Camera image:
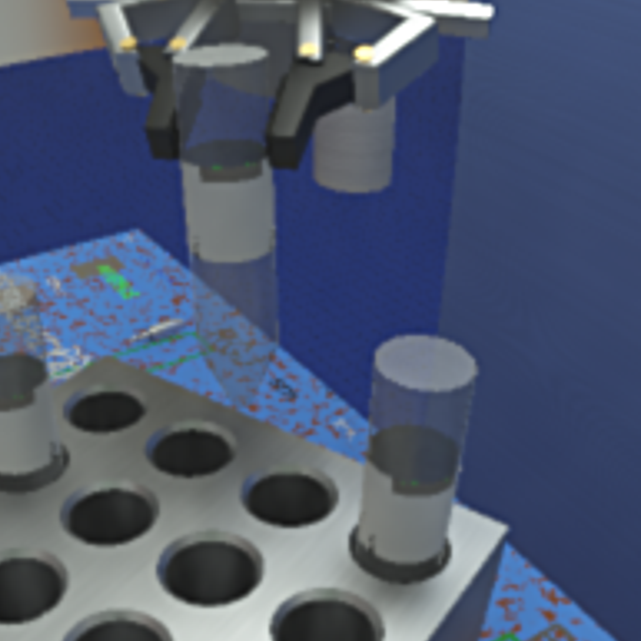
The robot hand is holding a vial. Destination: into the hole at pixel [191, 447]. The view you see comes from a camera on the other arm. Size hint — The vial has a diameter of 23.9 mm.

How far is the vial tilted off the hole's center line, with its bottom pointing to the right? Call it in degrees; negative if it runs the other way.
2.4
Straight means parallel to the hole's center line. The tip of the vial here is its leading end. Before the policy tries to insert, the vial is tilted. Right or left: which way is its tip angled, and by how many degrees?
Right, 2.4 degrees
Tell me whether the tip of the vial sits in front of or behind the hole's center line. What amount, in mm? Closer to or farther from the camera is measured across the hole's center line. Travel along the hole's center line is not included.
Behind, 7.8 mm
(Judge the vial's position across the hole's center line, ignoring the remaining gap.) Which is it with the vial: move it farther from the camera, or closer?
Move it closer to the camera, 7.8 mm.
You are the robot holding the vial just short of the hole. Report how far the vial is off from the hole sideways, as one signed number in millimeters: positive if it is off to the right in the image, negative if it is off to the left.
+15.9 mm
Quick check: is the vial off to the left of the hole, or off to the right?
It's off to the right.
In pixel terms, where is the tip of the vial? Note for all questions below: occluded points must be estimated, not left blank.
[241, 403]
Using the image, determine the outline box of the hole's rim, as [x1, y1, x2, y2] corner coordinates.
[151, 424, 230, 473]
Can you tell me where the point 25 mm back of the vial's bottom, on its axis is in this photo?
[237, 332]
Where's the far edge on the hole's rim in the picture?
[191, 424]
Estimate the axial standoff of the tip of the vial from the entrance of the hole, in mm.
10.8 mm
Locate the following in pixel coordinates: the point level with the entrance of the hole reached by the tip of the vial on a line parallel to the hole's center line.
[242, 431]
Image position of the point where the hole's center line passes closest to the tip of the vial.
[189, 419]
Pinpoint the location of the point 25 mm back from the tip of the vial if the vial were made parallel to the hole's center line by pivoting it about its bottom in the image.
[241, 332]
